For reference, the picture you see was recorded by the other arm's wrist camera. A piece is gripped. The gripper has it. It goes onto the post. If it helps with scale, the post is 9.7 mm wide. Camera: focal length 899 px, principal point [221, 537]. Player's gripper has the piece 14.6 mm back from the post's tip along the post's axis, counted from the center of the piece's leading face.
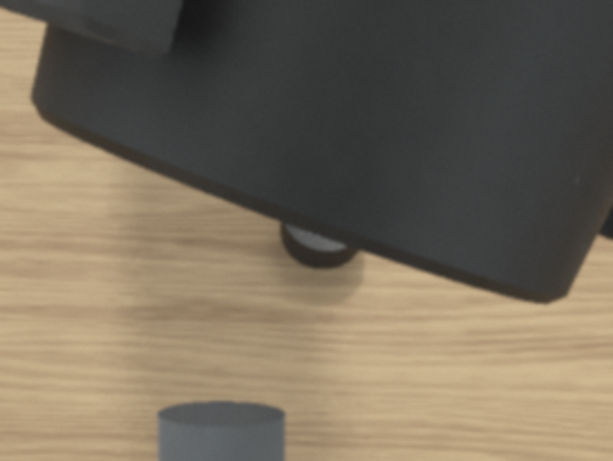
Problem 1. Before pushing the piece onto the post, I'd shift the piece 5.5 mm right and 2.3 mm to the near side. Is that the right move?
No. That move goes the wrong way. Tilt the piece's tail end 19° left and 5° to the far side, pivoting on its leading end. Shift the piece 5.5 mm left and 2.3 mm to the near side. Then slide it straight on.
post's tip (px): [221, 413]
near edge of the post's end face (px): [218, 426]
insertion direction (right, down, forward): [0.00, 0.94, 0.33]
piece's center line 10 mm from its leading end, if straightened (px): [303, 50]
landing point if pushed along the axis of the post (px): [293, 407]
